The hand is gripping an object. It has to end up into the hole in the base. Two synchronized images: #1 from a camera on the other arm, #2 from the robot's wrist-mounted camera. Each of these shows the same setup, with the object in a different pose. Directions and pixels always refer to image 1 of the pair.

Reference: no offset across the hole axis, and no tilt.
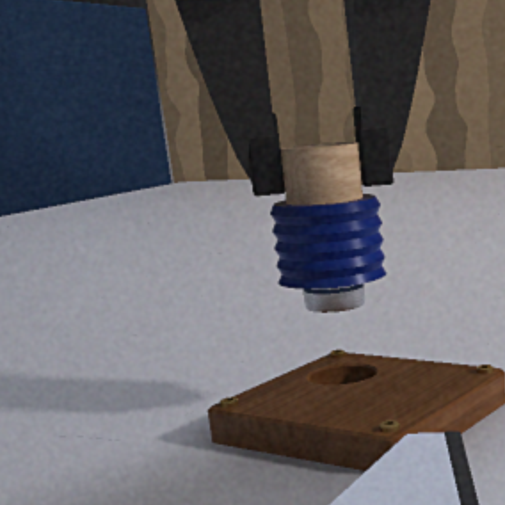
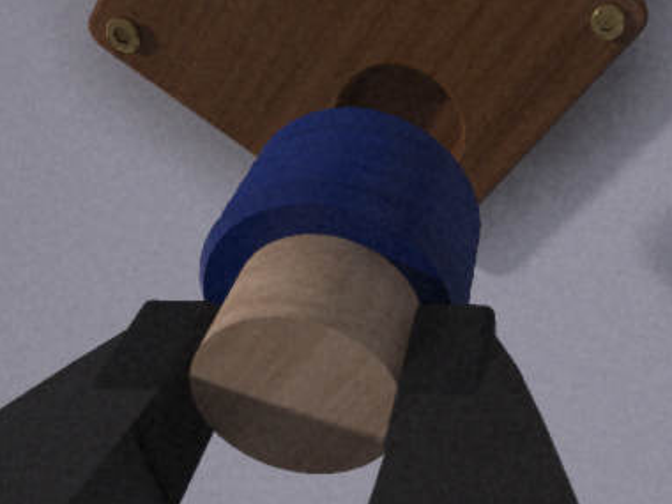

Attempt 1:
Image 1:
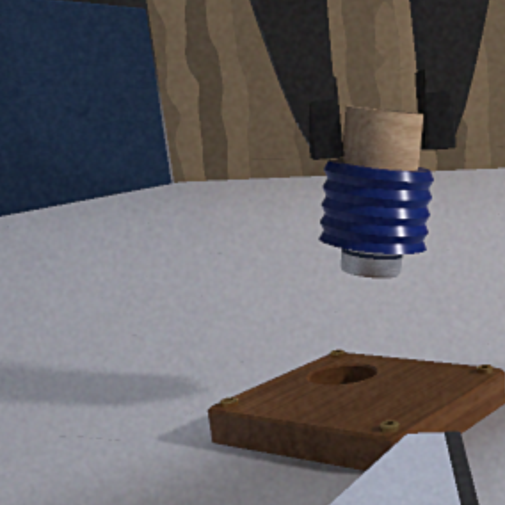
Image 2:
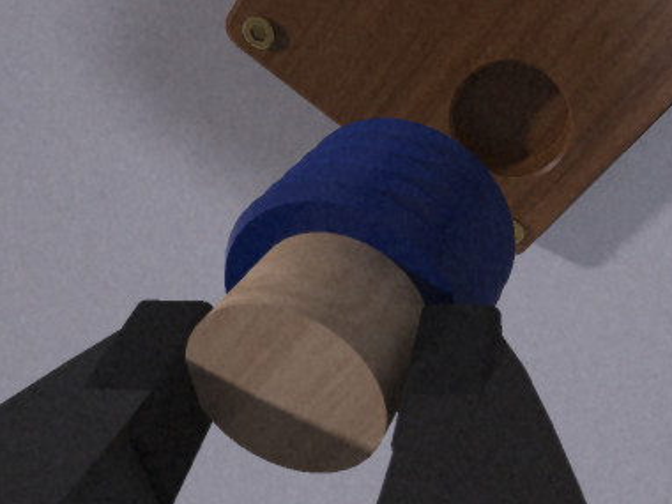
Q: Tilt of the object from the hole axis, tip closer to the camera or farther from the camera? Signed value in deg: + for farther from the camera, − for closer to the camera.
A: 1
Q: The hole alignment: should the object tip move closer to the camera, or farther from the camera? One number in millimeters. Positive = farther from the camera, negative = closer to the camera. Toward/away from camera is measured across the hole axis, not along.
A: -2
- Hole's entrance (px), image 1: (342, 373)

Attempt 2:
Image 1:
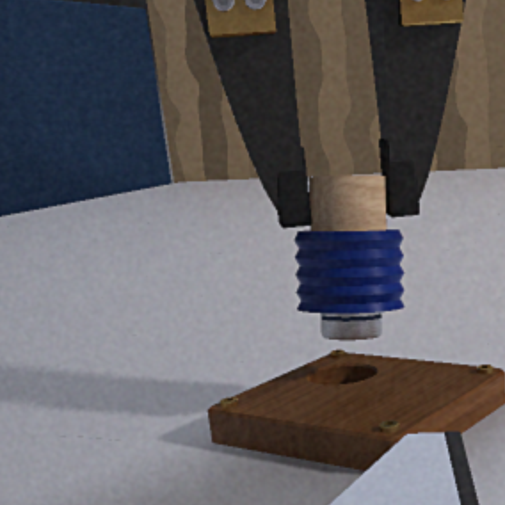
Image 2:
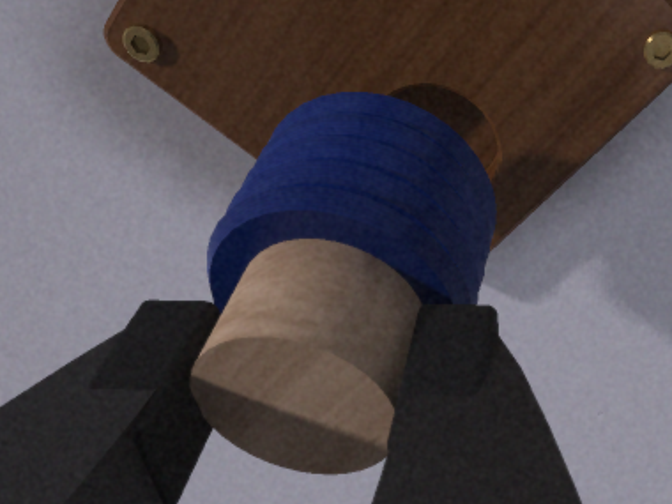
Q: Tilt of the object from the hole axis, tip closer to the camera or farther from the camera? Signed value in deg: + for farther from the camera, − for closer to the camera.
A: -6
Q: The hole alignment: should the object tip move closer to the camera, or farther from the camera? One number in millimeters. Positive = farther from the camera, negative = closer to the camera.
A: 3
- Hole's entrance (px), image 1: (342, 373)

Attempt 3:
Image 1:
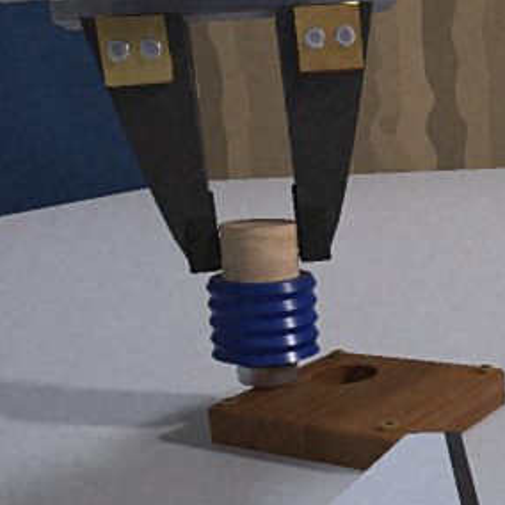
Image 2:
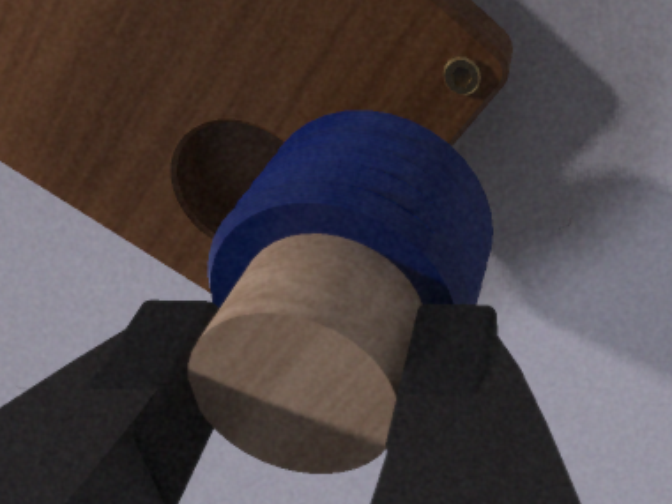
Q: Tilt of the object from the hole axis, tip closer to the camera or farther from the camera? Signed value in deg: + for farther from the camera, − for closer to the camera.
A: 0
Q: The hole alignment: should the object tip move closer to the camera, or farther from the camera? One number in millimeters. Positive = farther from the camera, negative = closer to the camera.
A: 1
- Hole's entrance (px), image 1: (342, 373)
